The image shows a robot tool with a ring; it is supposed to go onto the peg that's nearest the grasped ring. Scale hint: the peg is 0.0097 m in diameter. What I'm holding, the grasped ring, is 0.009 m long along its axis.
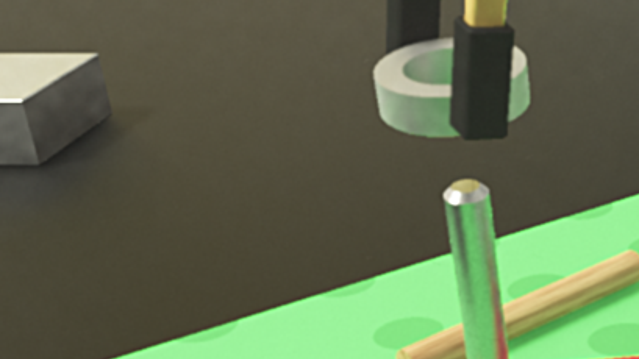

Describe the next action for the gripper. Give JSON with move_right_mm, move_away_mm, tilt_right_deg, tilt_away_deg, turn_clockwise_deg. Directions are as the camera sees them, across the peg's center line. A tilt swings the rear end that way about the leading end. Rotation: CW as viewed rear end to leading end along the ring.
{"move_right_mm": -0.2, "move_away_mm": -0.1, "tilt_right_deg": 0, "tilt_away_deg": 0, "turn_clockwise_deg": 0}
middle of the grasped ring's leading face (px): (455, 105)
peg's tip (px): (465, 186)
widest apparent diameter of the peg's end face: 29 px
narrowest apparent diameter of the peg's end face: 13 px
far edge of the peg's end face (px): (464, 179)
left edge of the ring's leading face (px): (380, 112)
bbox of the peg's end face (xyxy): [450, 179, 479, 193]
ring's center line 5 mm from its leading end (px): (452, 82)
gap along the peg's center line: 18.7 mm
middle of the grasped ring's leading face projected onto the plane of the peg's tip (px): (466, 186)
